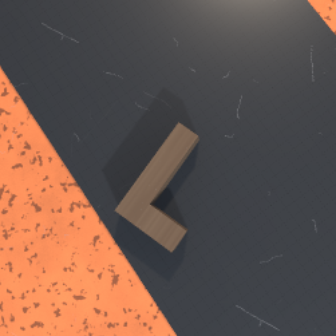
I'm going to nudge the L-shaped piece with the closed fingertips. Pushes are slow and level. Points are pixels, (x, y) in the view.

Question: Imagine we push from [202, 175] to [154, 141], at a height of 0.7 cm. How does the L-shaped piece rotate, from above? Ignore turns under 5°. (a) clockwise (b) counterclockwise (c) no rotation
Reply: b
